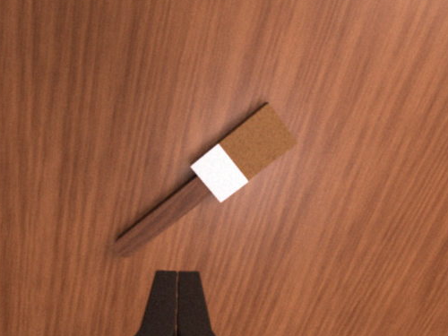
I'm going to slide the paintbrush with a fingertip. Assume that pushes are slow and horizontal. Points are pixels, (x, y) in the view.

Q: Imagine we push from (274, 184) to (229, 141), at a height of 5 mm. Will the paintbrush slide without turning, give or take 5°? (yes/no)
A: no
